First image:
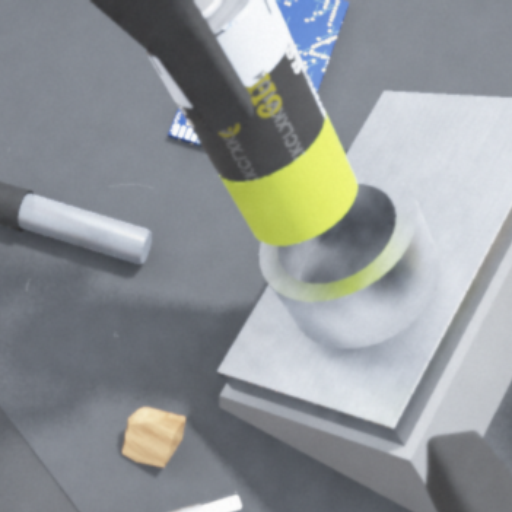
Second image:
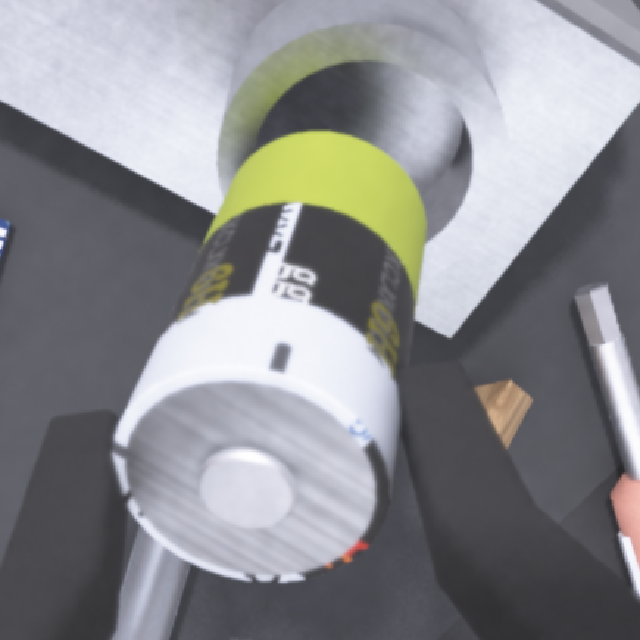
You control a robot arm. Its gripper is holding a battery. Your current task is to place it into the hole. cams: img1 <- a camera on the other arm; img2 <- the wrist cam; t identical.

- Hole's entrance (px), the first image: (335, 232)
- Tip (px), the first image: (303, 205)
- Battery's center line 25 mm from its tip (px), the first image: (257, 117)
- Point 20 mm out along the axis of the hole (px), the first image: (302, 172)
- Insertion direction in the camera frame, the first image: [0.45, 0.47, 0.76]
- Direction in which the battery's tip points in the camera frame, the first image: [0.46, 0.58, 0.68]
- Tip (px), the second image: (324, 224)
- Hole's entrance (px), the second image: (363, 166)
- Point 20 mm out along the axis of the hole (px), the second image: (367, 239)
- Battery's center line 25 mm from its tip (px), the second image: (293, 332)
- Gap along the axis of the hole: 6.2 mm
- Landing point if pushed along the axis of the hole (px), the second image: (325, 202)
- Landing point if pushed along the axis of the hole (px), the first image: (313, 223)
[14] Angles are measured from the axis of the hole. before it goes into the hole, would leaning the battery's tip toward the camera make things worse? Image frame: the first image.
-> yes
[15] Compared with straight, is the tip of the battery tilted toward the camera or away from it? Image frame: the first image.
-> The tip is tilted 7.7° toward the camera.
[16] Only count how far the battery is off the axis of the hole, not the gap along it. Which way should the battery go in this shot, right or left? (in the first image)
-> It should go right.
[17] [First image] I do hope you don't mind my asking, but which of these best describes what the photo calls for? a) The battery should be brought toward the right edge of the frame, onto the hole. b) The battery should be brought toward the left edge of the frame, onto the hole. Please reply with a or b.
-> a
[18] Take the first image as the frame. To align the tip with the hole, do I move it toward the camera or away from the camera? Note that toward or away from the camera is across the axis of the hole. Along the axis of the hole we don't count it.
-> Toward
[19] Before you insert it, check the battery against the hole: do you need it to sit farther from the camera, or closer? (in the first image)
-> Closer
